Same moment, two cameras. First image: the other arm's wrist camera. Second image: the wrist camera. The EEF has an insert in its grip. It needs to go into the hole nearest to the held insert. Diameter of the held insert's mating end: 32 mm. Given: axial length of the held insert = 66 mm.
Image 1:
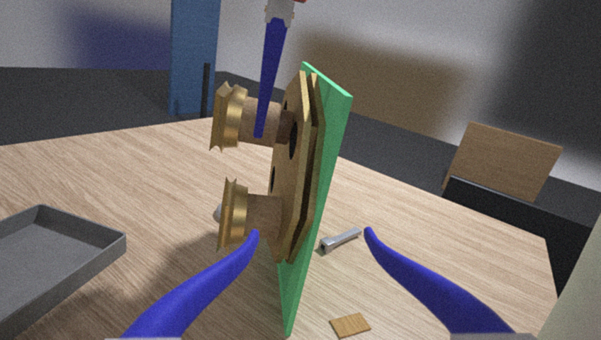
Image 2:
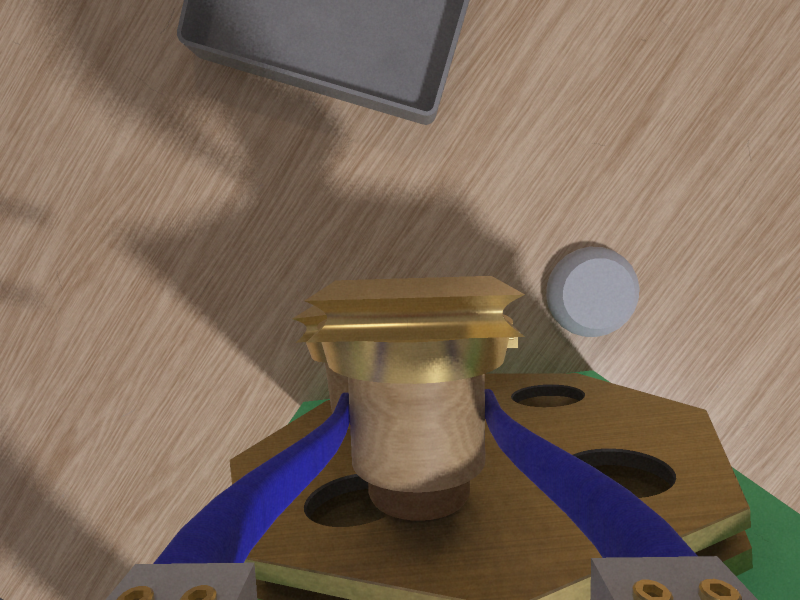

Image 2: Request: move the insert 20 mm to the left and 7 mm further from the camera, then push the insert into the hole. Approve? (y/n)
No. Swing the insert's tail end 5° to the left and 2° further from the camera, pivoting on its tip. Then make that move, and guide it straight in.
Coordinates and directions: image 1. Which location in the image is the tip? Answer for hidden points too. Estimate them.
[289, 128]
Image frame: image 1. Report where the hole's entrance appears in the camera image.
[293, 140]
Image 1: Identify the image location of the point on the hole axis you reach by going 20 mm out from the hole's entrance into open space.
[270, 137]
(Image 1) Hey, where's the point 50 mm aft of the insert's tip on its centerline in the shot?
[235, 117]
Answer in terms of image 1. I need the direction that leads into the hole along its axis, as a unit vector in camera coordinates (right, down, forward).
[0.97, 0.12, 0.21]
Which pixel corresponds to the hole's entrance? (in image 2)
[356, 497]
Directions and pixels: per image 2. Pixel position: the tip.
[419, 492]
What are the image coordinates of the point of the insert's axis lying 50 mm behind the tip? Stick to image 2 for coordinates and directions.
[414, 337]
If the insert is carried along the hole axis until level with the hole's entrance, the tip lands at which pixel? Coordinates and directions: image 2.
[419, 497]
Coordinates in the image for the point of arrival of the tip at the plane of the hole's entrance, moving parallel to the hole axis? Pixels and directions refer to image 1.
[291, 128]
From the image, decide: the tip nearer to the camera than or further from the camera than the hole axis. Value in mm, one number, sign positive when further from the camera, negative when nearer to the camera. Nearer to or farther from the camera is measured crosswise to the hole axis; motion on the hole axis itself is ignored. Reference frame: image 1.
18
